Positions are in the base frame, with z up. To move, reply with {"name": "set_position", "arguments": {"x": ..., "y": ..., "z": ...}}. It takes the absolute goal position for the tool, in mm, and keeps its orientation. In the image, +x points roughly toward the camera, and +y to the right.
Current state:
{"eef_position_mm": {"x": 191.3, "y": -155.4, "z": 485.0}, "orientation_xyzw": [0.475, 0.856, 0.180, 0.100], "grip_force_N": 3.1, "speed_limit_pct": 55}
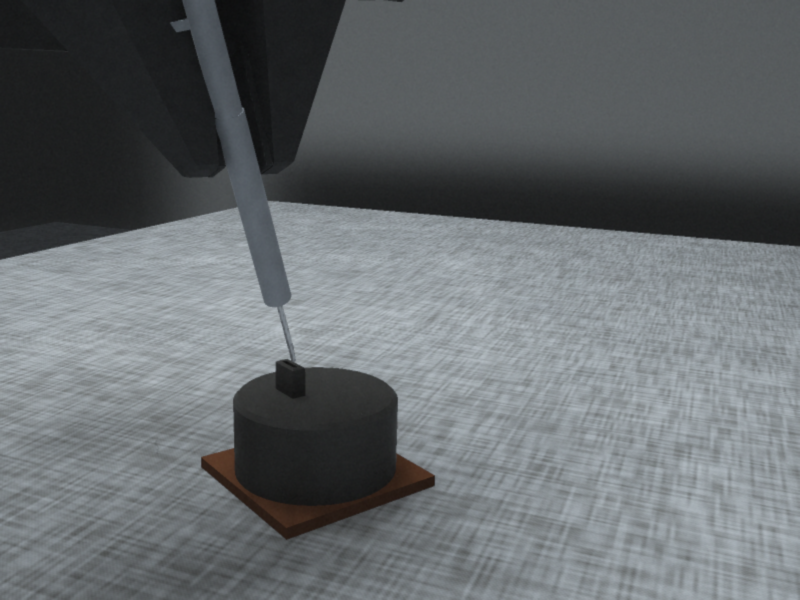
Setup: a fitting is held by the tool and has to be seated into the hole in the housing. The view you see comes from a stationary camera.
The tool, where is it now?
{"x": 191.3, "y": -155.4, "z": 485.0}

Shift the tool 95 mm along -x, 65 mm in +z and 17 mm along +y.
{"name": "set_position", "arguments": {"x": 96.3, "y": -138.4, "z": 550.0}}

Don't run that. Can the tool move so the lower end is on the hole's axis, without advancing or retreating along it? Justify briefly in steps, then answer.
Now at {"x": 191.3, "y": -155.4, "z": 485.0}
Move by {"x": -49.1, "y": -1.6, "z": 0.0}
x: 191.3 - 49.1 = 142.2
y: -155.4 - 1.6 = -157.0
z: 485.0 + 0.0 = 485.0
Answer: {"name": "set_position", "arguments": {"x": 142.2, "y": -157.0, "z": 485.0}}
